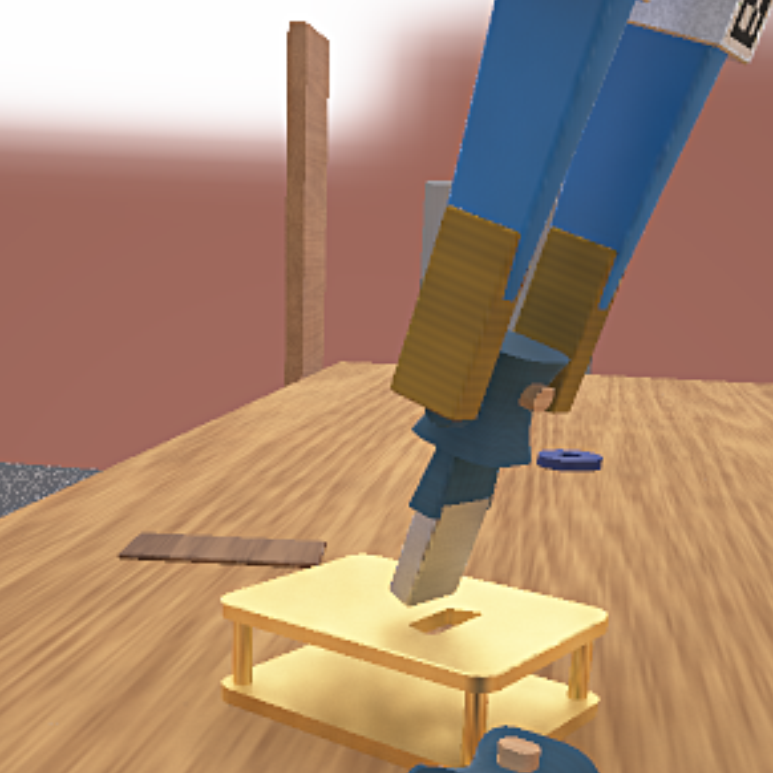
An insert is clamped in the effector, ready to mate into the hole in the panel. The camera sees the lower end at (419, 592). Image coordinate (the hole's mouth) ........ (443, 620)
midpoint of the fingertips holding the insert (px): (485, 401)
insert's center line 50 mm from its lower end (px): (491, 390)
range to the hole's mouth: 26.1 cm
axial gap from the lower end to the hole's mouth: 5 mm
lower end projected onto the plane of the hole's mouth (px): (418, 614)
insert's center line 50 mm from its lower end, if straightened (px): (432, 375)
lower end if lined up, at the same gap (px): (444, 598)
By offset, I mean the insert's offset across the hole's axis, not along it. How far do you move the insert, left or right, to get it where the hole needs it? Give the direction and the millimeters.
6 mm right
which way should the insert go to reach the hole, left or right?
right
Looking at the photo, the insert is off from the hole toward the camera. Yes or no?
No
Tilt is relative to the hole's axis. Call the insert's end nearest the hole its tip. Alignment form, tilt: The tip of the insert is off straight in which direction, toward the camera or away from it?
The tip is off straight by 6° away from the camera.
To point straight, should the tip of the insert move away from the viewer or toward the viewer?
toward
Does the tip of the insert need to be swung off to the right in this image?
Yes.
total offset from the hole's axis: 7 mm
